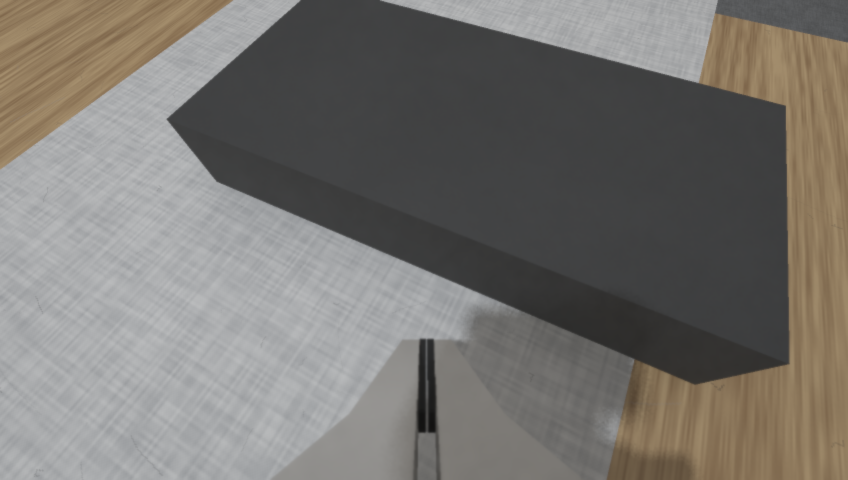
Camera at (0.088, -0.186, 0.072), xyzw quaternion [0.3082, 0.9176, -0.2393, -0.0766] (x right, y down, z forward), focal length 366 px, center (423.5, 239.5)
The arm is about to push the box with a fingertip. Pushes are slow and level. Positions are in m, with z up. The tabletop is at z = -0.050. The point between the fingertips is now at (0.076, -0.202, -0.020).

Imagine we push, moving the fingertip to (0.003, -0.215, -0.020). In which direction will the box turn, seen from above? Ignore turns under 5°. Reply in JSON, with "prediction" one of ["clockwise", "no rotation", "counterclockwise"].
{"prediction": "counterclockwise"}

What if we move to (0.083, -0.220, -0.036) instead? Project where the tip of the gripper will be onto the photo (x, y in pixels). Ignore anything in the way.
(370, 327)

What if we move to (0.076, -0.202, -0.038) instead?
(426, 361)

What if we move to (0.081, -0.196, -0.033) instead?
(424, 389)

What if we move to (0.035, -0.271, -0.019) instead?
(400, 116)

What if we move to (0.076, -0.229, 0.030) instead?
(323, 135)
